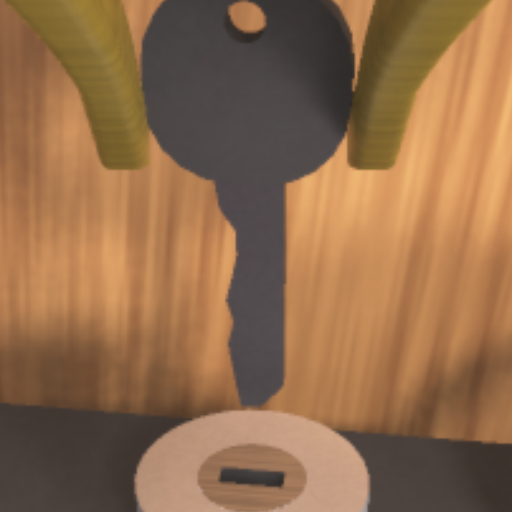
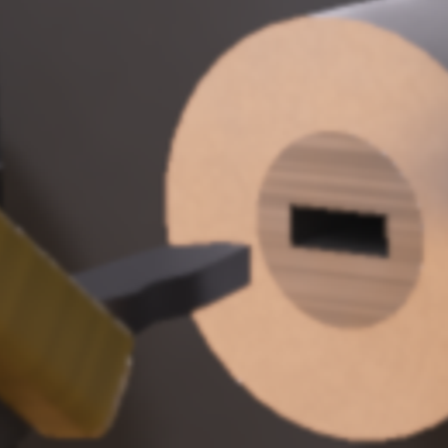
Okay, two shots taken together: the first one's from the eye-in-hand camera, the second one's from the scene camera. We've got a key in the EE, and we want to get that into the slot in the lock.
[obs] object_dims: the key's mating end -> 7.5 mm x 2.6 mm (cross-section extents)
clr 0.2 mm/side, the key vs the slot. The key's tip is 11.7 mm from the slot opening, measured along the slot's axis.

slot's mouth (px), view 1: (252, 477)
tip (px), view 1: (251, 400)
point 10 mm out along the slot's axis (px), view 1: (252, 411)
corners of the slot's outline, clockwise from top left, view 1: (222, 467), (285, 472), (282, 487), (218, 482)
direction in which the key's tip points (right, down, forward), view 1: [0.01, 0.84, 0.54]
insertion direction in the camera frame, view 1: [0.00, 0.84, 0.53]
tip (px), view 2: (237, 262)
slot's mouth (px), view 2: (339, 230)
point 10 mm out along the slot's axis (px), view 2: (252, 260)
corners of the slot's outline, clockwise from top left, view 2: (289, 203), (388, 214), (389, 258), (290, 247)
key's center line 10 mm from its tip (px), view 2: (143, 294)
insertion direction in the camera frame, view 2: [0.55, -0.20, 0.81]
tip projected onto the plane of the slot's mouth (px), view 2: (339, 227)
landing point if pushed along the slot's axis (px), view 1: (251, 478)
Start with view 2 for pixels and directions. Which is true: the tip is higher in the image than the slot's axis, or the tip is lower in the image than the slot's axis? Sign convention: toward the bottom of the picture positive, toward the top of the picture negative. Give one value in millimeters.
0
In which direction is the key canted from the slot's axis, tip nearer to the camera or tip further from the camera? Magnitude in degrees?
1 degree further
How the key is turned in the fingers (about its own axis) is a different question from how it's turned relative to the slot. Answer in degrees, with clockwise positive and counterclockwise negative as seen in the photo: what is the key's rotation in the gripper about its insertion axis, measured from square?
+8°
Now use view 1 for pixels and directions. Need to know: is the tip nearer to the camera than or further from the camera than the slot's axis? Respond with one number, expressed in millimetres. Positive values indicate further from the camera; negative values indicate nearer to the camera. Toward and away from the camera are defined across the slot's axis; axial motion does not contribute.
0
